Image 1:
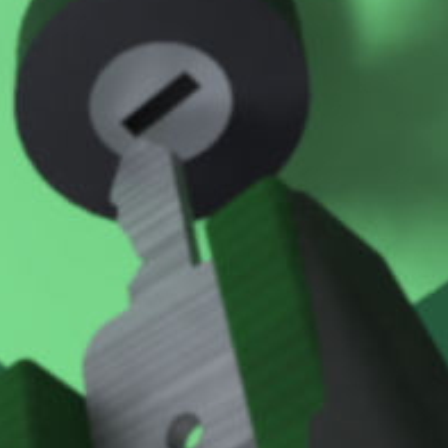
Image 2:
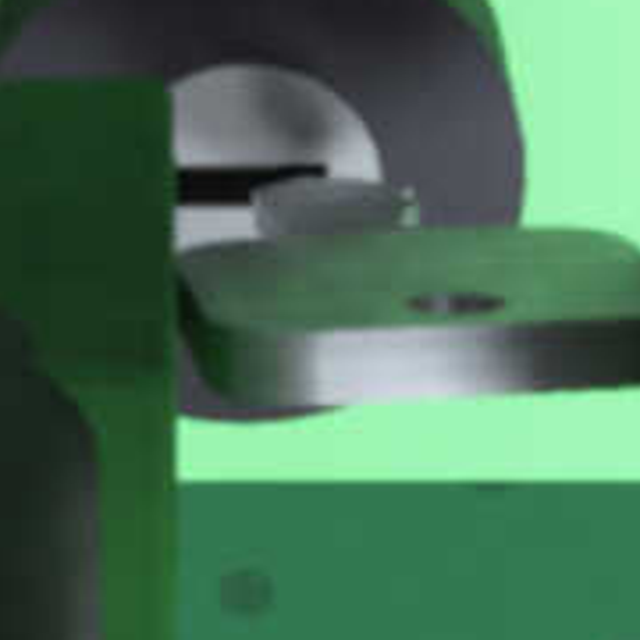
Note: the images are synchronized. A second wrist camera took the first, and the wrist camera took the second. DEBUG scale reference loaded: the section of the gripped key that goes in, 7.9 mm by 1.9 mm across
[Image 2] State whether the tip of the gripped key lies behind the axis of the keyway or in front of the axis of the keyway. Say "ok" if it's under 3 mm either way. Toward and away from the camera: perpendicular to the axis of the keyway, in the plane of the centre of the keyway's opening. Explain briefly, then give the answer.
Image 2: leading end at (322, 195), keyway at (246, 185)
Image 1: leading end at (138, 150), keyway at (160, 104)
Let g be the gap along the axis, d the offset away from image 2's camera, and s the offset to the right in image 2
s ≈ 3.9 mm
In image 2 it looks 0.7 mm out along the axis: 0.46 g + 0.89 d - 0.02 s = 0.7
In image 1 it looks 4.3 mm out along the axis: 0.5 g - 0.64 d + 0.58 s = 4.3
Solving: g = 3.1 mm, d = -0.7 mm
Answer: ok
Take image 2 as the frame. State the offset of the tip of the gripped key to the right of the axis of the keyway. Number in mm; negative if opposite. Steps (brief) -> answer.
Leading end at (322, 195), keyway at (246, 185)
Gap along the axis ≈ 3.1 mm
Pushed straight in, it lands at (319, 167)
Its miss has a component of 74.8 px to the right
Scale that way ≈ 19.34 px/mm
Offset = 74.8 / 19.34 = 3.9 mm
Answer: 3.9
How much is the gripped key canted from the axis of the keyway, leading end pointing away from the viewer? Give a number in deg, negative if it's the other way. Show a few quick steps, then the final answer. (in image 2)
Leading end at (322, 195)
30 mm back along its center line: (436, 316)
If it were straight, that would be at (352, 529)
The difference has a component of 185.3 px toward the viewer
At about 20.54 px/mm, that's 185.3 / 20.54 = 9.0 mm
Its back end leans asin(9.0 / 30) = 17° that way, so its leading end points away from the viewer
Answer: 17
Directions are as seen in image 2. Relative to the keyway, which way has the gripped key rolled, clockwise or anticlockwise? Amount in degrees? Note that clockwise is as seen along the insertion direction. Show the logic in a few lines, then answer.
Across its leading end, its midline runs from (299, 196) to (345, 194)
Matched to the keyway, that would run from (299, 196) to (345, 194)
So it's rolled about 0°
Answer: 0 degrees
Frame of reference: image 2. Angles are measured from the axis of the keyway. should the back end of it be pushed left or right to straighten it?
left
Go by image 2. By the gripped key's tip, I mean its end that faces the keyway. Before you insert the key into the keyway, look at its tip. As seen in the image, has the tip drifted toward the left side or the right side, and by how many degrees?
The left side, 8 degrees
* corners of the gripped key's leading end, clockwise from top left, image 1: (123, 152), (141, 140), (154, 147), (135, 160)
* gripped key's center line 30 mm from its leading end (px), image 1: (185, 399)
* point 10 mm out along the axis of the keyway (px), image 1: (163, 157)
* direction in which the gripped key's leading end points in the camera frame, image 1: [-0.04, -0.82, 0.58]
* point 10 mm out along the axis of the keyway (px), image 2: (250, 280)
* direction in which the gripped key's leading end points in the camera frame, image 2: [-0.11, -0.16, 0.98]
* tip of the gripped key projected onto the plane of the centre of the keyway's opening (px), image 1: (138, 134)
